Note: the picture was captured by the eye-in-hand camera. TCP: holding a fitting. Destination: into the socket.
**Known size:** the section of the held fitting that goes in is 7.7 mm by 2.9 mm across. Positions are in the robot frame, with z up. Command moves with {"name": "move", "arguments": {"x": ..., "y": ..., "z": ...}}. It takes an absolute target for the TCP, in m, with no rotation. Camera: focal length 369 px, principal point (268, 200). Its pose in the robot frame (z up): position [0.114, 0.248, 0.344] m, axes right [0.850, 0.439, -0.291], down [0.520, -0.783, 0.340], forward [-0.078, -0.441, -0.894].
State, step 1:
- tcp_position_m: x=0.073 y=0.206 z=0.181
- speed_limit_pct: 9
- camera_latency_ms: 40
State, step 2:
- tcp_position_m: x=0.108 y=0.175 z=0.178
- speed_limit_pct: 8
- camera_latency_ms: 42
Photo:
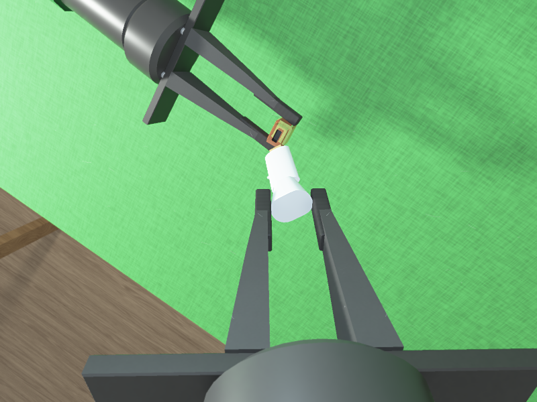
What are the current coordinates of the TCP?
x=0.108 y=0.175 z=0.178
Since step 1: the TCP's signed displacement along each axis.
x=0.035 y=-0.031 z=-0.003
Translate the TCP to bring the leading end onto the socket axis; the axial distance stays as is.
{"name": "move", "arguments": {"x": 0.101, "y": 0.174, "z": 0.178}}
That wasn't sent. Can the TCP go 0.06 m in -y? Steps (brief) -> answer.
Now at x=0.108 y=0.175 z=0.178
Move by x=0.000 y=-0.060 z=0.000
x: 0.108 + 0.000 = 0.108
y: 0.175 - 0.060 = 0.115
z: 0.178 + 0.000 = 0.178
So: {"name": "move", "arguments": {"x": 0.108, "y": 0.115, "z": 0.178}}
